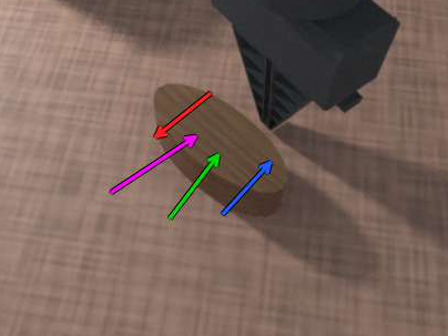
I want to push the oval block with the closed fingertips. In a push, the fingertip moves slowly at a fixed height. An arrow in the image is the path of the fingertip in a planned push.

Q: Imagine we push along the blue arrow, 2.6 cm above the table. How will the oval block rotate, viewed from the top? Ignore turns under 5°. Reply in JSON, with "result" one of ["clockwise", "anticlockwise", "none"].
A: {"result": "anticlockwise"}
